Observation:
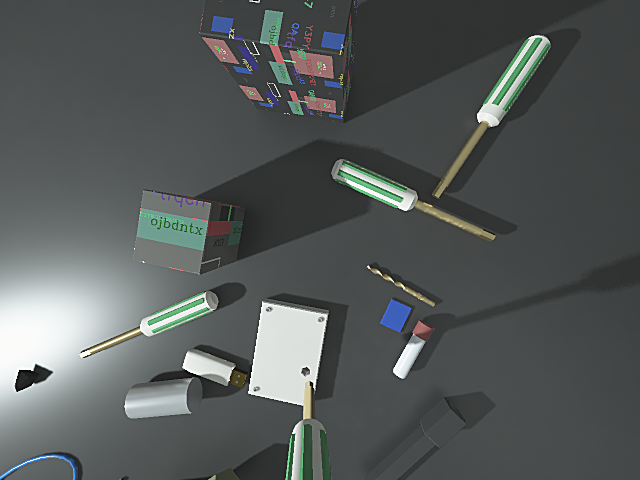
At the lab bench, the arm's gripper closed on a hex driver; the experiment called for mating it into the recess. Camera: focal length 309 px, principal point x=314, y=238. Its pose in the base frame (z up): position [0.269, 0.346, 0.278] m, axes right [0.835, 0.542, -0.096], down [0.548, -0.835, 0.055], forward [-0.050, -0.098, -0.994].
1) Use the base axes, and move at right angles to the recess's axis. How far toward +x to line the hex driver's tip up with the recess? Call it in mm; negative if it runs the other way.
-1.6
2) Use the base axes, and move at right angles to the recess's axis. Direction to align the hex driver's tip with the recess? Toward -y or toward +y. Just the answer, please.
-y
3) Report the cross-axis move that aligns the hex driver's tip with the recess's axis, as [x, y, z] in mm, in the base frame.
[-1.6, -8.5, 0.0]
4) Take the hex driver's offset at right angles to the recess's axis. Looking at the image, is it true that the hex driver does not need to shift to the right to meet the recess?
Yes
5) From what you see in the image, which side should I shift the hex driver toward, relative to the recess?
The left
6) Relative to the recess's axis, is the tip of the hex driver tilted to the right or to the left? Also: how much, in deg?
left, 4.2°
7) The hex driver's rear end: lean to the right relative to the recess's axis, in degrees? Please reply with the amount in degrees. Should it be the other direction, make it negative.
4.2
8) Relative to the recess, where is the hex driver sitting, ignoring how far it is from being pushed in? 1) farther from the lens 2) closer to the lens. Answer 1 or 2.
2
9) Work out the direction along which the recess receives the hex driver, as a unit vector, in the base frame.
[0.00, 0.00, -1.00]
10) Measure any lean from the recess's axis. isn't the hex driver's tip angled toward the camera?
no
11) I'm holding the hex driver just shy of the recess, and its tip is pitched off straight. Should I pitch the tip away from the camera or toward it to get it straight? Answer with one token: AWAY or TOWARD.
TOWARD
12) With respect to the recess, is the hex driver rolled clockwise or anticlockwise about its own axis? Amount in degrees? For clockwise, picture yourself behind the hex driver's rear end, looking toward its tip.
Can't tell exactly from this view: probably between 15.0° clockwise and 13.0° anticlockwise. I'd look again from closer, or from another side.
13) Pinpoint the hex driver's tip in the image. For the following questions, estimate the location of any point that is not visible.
x=309, y=385
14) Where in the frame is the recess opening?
x=306, y=371
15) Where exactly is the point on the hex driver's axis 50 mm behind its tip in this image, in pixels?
x=309, y=421
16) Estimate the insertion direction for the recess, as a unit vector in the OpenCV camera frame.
[0.10, -0.05, 0.99]
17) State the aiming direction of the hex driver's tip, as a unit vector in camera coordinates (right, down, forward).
[-0.02, 0.10, 0.99]
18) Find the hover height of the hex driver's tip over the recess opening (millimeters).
30.9 mm
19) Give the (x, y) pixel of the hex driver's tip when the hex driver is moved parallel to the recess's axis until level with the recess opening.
x=313, y=364
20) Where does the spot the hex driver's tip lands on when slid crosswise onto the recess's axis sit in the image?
x=300, y=393
